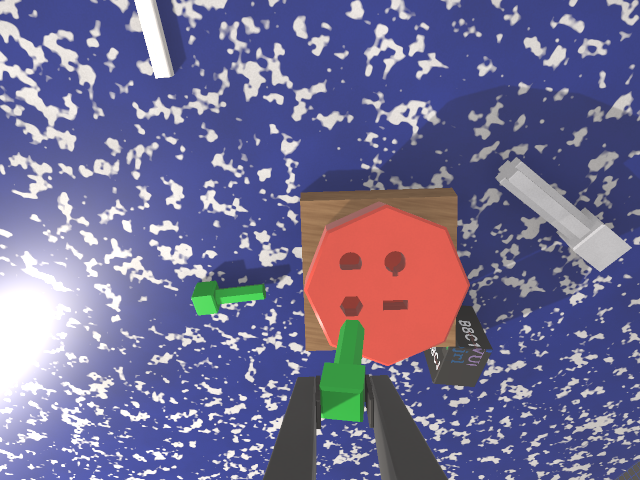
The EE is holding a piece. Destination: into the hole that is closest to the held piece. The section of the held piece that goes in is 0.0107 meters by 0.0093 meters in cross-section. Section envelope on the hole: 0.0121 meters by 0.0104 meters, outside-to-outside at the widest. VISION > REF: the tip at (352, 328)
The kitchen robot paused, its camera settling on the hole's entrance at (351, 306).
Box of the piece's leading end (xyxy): [341, 319, 364, 337]
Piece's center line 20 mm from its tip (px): (348, 359)
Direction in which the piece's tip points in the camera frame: [0.16, -0.42, 0.89]
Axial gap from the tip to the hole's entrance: 29.1 mm
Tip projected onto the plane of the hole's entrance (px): (348, 308)
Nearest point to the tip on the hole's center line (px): (356, 326)
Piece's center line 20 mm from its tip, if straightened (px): (356, 346)
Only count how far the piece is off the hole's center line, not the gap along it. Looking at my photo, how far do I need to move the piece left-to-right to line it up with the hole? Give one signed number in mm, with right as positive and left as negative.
+2.0 mm
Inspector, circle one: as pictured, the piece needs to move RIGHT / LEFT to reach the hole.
Right
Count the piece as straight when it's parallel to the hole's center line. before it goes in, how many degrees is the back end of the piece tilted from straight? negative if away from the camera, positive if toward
-14°
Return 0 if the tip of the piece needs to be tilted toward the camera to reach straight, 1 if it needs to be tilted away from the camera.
1
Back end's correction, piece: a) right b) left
a
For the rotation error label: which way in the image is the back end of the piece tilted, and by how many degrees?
Left, 13°
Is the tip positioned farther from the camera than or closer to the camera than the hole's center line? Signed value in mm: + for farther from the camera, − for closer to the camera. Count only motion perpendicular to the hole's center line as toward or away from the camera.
0.7
